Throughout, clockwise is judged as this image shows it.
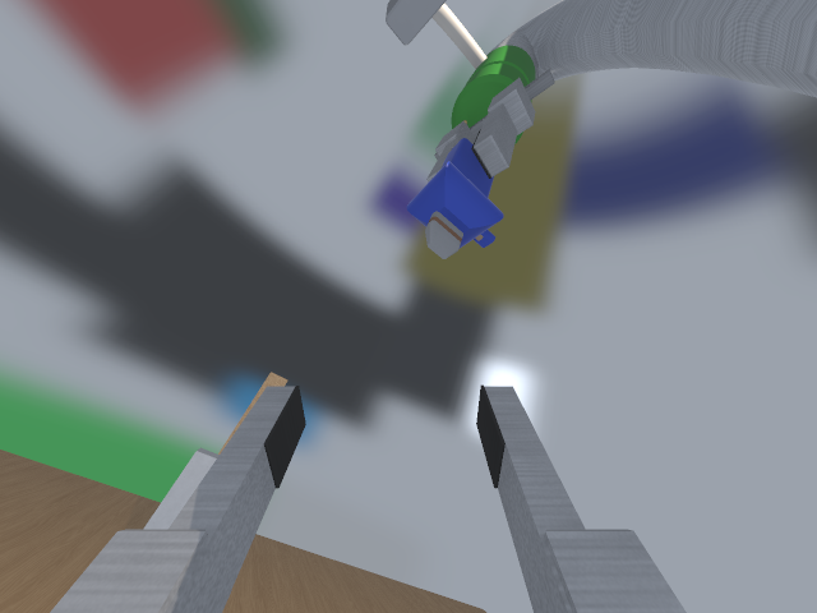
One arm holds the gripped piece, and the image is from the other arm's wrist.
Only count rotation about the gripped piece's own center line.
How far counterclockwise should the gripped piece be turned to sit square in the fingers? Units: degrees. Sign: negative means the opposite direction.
-12

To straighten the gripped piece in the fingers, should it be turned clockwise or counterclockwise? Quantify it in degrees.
clockwise, 12 deg
